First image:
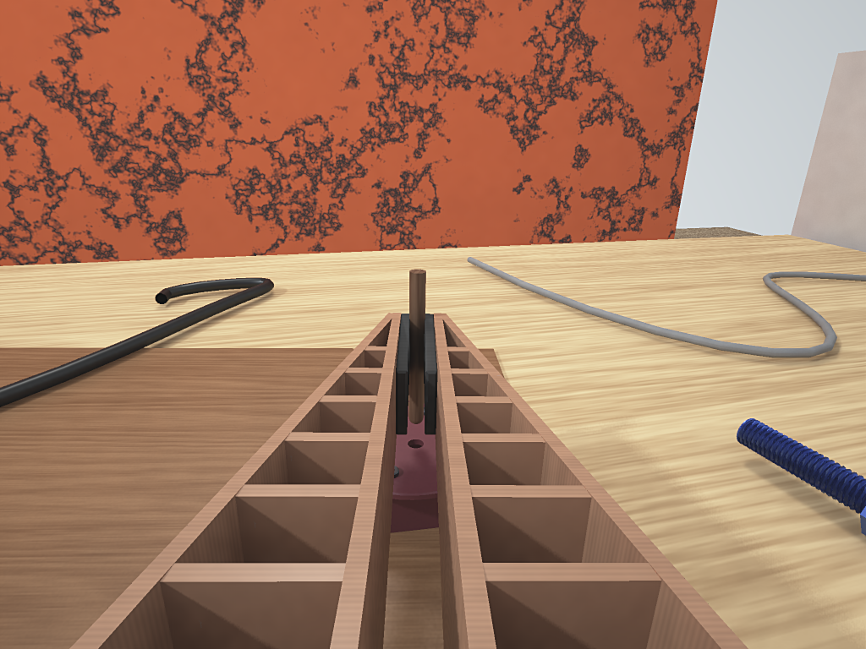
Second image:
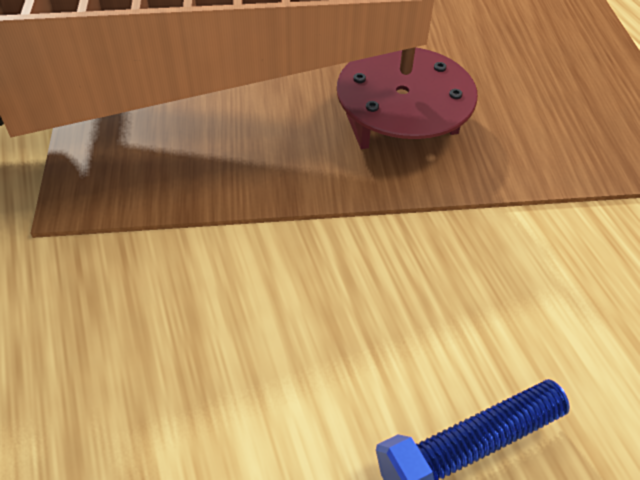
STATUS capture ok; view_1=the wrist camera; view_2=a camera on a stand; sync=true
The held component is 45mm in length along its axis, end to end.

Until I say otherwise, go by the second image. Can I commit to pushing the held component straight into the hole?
Yes. It's lined up and straight, so slide it straight in.

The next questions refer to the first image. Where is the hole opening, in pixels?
(415,443)

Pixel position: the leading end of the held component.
(416,423)

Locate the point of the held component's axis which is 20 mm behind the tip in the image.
(416,359)

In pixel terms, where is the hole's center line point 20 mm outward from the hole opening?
(416,381)

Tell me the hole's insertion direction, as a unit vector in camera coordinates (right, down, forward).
[-0.02, 0.93, 0.35]

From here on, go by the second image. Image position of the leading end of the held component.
(405,73)

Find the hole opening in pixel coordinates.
(402,89)

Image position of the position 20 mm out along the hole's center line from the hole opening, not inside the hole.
(409,39)

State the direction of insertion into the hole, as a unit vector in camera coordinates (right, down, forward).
[-0.02, 0.63, 0.77]

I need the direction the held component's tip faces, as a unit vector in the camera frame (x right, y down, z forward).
[-0.02, 0.63, 0.77]

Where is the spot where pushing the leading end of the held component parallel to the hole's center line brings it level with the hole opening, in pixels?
(403,89)

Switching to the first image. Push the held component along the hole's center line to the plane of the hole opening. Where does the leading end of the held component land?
(415,443)

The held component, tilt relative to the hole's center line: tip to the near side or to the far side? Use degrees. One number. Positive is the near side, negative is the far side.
0.0
